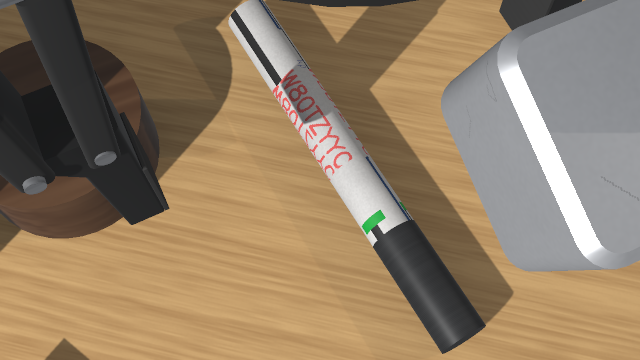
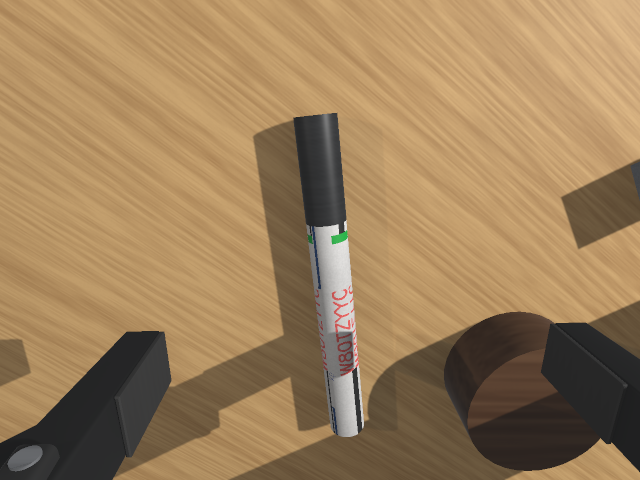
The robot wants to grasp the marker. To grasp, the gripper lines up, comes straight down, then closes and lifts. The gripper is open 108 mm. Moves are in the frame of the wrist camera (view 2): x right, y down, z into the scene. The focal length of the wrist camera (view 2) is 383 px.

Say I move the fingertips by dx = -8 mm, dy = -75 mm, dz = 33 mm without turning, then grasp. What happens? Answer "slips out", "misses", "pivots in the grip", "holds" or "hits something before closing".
holds
